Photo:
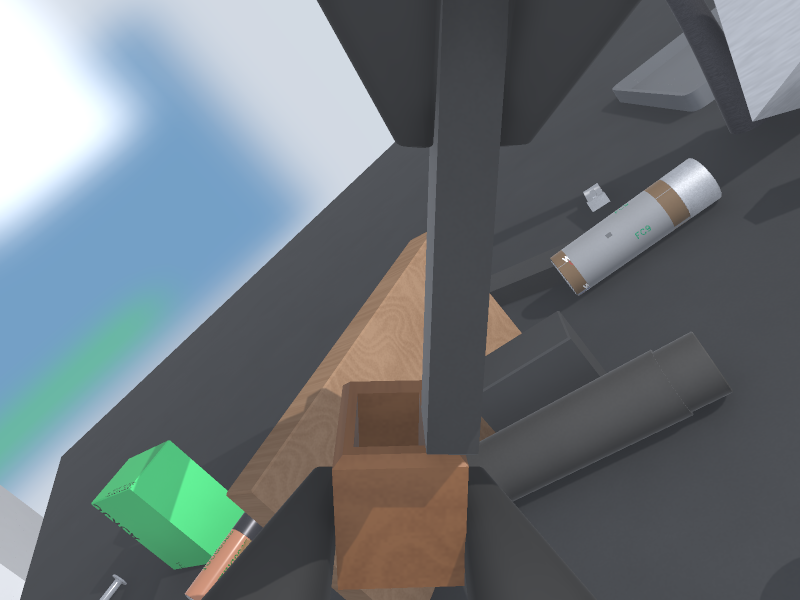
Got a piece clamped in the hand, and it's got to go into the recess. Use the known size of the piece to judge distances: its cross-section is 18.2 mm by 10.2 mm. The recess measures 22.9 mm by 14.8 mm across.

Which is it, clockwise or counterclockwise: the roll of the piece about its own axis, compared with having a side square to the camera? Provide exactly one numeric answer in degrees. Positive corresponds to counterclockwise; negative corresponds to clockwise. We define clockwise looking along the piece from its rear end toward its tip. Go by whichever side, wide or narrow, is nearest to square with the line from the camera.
7

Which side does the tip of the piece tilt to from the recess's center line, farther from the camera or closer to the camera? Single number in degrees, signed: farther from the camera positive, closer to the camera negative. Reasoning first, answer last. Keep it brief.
If it were straight, the piece would be seen about 58° from end-on
It's seen about 59° from end-on
Its rear end leans 59 - 58 = 1° farther from the camera, so its tip points closer to the camera
Final answer: -1

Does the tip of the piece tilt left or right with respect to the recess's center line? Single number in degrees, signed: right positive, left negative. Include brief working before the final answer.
Tip at (447, 431)
50 mm back along its center line: (459, 192)
If it were straight, that would be at (453, 192)
The difference has a component of 6.1 px right
At about 5.48 px/mm, that's 6.1 / 5.48 = 1.1 mm
Its rear end leans asin(1.1 / 50) = 1° that way, so its tip points left
Final answer: -1

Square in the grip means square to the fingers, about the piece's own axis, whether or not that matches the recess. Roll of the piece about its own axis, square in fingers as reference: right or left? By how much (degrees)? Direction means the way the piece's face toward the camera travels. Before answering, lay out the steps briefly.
Across its tip, its midline runs from (425, 430) to (469, 431)
Square in the fingers, that would run from (425, 430) to (469, 431)
So it's rolled about 0°
Final answer: 0°

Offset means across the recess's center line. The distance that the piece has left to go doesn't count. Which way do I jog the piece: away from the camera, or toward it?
away

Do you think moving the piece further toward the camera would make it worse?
Yes

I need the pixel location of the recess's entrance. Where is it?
(389, 417)

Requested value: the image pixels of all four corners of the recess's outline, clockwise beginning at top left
(357, 393), (418, 392), (426, 445), (353, 447)

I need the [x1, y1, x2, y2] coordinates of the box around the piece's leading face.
[423, 410, 475, 454]

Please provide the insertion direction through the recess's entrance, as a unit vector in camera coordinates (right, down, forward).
[0.01, 0.95, 0.32]

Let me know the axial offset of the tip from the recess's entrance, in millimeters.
0.7 mm

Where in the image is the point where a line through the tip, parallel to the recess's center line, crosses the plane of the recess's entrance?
(447, 433)
